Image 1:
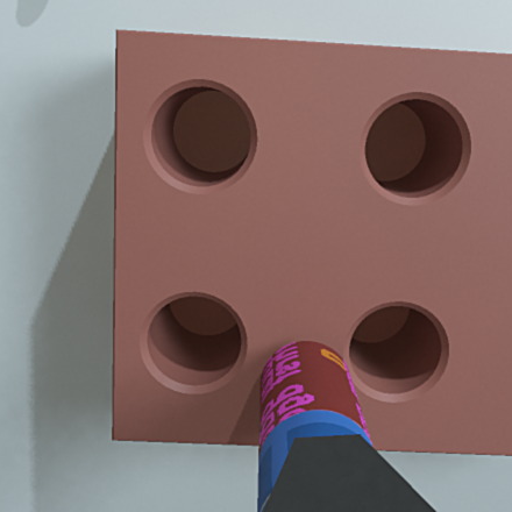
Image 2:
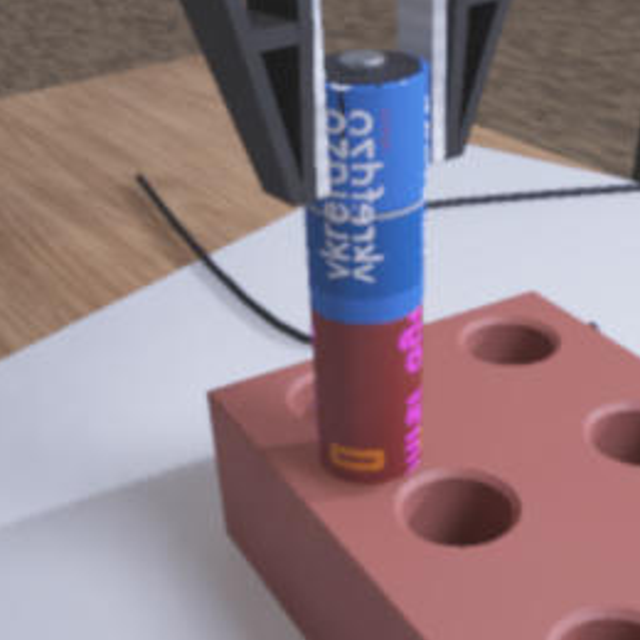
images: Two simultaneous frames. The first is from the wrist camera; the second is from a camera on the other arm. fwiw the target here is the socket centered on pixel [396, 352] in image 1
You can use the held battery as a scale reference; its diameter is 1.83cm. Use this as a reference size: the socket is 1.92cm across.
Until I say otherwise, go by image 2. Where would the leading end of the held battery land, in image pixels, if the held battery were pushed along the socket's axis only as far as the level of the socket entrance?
[369, 463]

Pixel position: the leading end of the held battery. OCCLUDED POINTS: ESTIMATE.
[369, 455]

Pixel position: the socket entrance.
[457, 505]

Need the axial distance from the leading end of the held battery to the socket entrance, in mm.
1.8 mm

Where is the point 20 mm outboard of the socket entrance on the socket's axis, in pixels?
[462, 405]

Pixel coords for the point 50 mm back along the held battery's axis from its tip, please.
[363, 176]

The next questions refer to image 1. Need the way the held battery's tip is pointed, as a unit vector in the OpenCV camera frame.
[-0.03, -0.19, 0.98]

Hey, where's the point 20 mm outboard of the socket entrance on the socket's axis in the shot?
[418, 394]

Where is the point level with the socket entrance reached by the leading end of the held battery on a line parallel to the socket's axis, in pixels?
[304, 379]

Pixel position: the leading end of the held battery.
[305, 383]
